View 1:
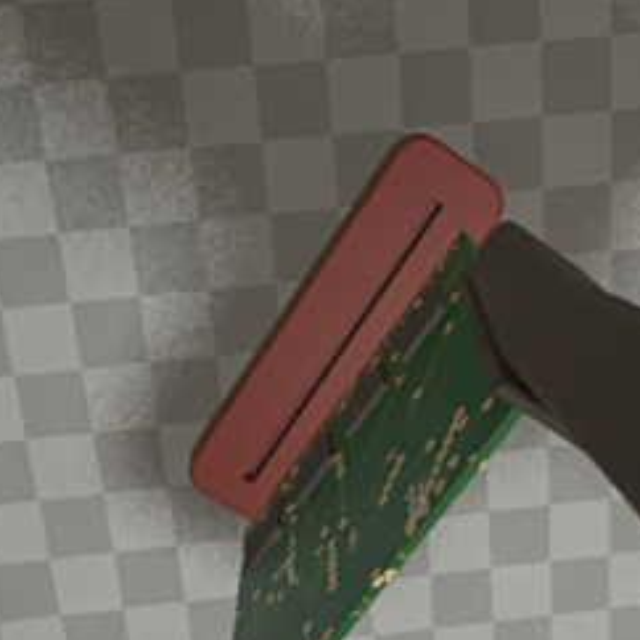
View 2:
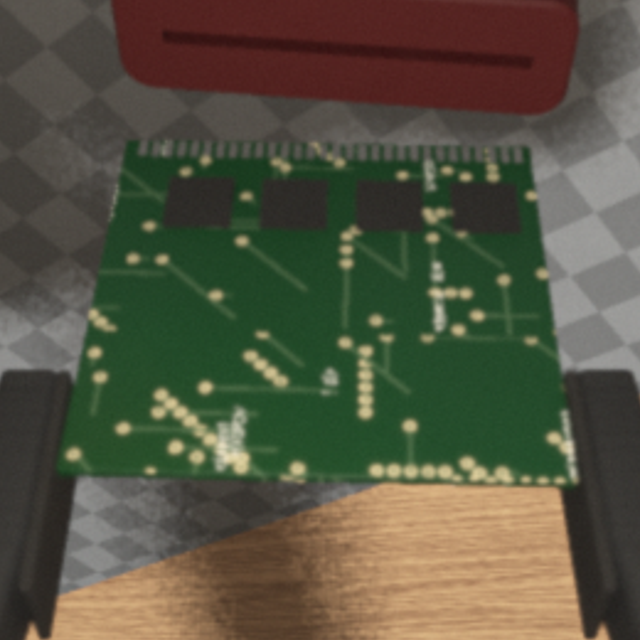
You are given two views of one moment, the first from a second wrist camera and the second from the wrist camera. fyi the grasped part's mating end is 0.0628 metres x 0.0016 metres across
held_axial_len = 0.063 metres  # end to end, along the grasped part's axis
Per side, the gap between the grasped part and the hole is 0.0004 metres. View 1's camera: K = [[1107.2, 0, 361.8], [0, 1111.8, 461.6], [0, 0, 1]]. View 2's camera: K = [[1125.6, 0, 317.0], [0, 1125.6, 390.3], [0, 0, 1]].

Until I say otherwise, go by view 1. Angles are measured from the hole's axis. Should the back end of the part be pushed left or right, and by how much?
Right, 4°
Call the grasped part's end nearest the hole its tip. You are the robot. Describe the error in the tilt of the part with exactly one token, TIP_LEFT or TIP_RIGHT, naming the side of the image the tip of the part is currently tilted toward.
TIP_RIGHT
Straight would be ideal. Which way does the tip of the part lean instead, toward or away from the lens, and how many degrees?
Toward the lens, 4°
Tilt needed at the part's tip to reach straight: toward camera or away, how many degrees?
Away, 4°
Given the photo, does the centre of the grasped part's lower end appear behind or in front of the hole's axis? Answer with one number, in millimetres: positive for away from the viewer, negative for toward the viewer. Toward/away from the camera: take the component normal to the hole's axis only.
0.2
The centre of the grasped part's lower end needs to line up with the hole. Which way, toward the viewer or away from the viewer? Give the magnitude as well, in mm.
Toward, 0.2 mm
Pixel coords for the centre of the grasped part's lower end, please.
(351,389)
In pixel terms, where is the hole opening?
(339,347)
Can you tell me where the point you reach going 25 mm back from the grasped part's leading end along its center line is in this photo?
(357,453)
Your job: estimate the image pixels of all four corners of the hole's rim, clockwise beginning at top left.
(432,199), (443,207), (253,484), (242,477)
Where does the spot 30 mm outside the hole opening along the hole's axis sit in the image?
(352,394)
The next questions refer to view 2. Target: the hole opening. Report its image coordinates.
(345,49)
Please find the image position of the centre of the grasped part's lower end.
(327,146)
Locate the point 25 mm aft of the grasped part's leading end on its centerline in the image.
(323,258)
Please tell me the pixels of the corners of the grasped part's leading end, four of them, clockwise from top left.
(134,139), (522,146), (521,154), (135,147)
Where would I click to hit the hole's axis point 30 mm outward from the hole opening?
(325,162)
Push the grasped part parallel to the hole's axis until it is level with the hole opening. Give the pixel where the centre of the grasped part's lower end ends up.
(345,48)
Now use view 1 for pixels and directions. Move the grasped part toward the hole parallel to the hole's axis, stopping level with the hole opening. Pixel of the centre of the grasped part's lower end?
(340,348)
